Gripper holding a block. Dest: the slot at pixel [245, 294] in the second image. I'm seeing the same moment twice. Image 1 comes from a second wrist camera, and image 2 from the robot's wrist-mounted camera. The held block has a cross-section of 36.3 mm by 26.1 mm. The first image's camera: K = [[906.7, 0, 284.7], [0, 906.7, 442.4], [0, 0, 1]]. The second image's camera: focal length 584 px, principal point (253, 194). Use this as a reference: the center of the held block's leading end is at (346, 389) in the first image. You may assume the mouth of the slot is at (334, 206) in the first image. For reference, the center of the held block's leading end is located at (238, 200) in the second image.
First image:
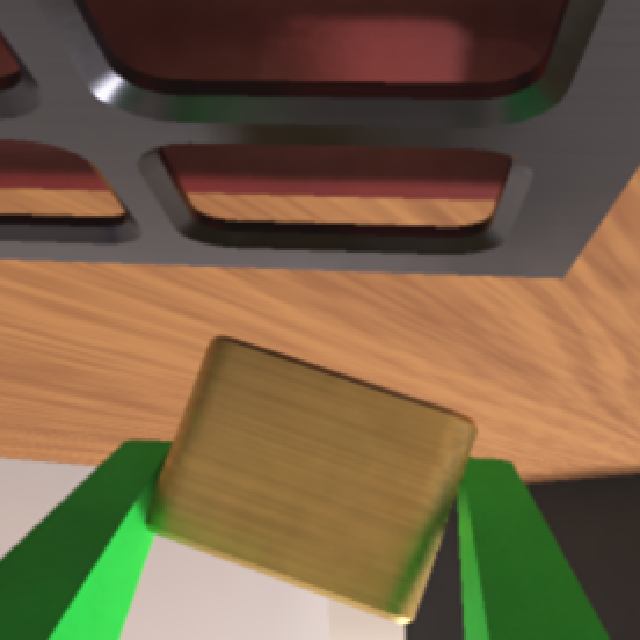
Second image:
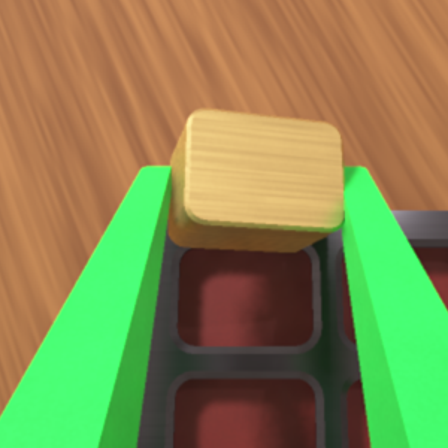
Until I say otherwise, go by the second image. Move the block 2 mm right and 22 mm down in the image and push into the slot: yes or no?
No. Tilt the block's back end 15.9° left, pivoting on its leading end. Then make that move, and slide it straight in.
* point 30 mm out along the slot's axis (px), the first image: (318, 464)
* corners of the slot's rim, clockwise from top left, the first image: (145, 150), (519, 158), (486, 251), (197, 242)
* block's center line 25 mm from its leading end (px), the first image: (285, 562)
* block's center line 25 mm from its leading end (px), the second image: (267, 171)
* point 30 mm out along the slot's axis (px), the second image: (243, 282)
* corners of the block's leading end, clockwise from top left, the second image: (173, 150), (300, 162), (302, 250), (170, 243)
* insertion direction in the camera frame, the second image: [0.00, 0.26, 0.96]
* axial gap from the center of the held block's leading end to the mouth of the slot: 17 mm
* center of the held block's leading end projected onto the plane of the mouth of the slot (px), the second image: (240, 216)
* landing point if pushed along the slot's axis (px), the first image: (353, 268)
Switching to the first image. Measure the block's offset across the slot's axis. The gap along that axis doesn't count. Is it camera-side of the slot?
No.
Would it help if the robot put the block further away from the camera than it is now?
No
